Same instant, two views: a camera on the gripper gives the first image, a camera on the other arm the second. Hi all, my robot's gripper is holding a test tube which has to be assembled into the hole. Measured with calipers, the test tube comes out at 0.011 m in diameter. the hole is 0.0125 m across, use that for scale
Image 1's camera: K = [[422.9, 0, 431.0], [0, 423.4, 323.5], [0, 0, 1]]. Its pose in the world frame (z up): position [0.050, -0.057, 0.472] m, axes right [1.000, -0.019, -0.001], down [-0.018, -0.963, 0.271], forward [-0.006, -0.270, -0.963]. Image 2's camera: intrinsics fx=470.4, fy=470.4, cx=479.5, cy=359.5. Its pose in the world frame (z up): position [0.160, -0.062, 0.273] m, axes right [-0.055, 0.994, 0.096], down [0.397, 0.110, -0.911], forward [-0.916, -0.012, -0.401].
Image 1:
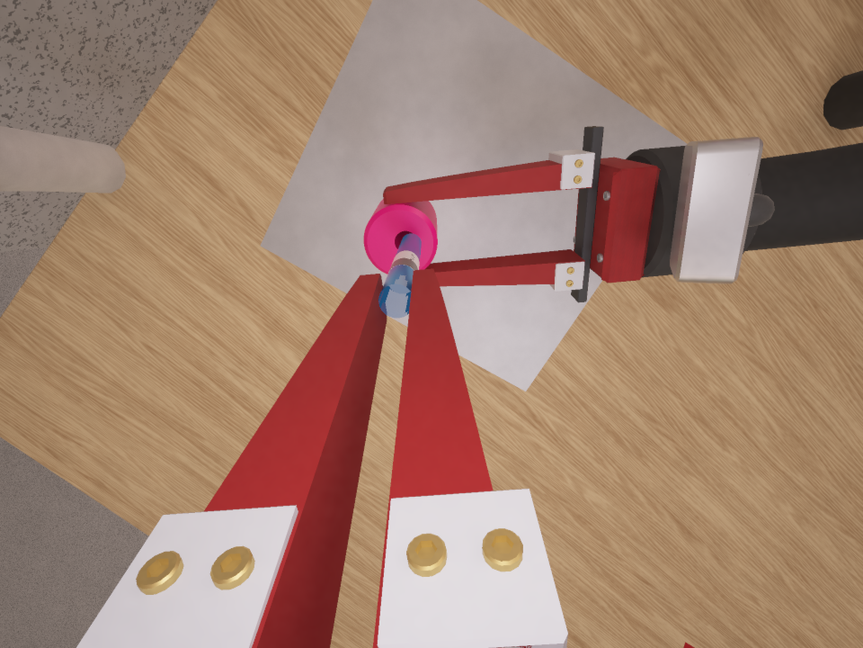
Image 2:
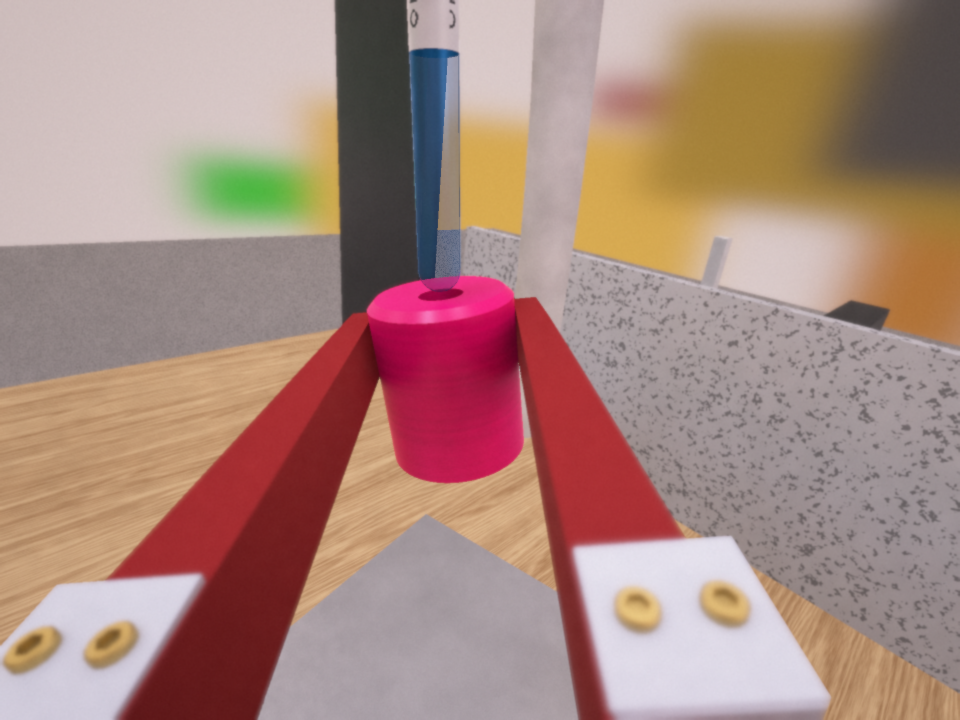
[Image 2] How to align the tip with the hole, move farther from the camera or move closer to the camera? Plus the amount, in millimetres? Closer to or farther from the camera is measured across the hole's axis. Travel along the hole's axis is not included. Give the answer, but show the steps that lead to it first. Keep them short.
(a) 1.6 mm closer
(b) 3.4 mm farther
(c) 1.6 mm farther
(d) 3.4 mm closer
Image 2: tip at (439, 290), hole at (440, 294)
Image 1: tip at (411, 242), hole at (405, 242)
Let g be the gap along the axis, d the offset away from image 2's camera, and s the offset to the right in image 2
s ≈ -0.1 mm
In image 2 it looks 0.9 mm out along the axis: 0.97 g + 0.25 d = 0.9
In image 1 it looks 3.2 mm across the axis (right is positive): -0.92 d - 0.4 s = 3.2
Solving: g = 1.8 mm, d = -3.4 mm
Final answer: b
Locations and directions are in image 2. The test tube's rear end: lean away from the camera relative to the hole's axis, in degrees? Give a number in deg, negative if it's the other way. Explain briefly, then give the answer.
Tip at (439, 290)
50 mm back along its center line: (434, 71)
If it were straight, that would be at (411, 72)
The difference has a component of 0.9 px closer to the camera
At about 0.85 px/mm, that's 0.9 / 0.85 = 1.1 mm
Its rear end leans asin(1.1 / 50) = 1° that way, so its tip points farther from the camera
Final answer: -1
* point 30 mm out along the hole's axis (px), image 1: (402, 259)
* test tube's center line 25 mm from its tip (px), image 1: (409, 250)
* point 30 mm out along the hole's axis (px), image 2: (425, 176)
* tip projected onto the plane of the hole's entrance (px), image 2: (440, 297)
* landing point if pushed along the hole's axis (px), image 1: (412, 241)
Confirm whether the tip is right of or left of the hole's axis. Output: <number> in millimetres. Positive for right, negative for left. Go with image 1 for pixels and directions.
+3.3
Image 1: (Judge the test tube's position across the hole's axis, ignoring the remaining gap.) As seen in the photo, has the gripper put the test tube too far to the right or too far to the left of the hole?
It has put it too far to the right.
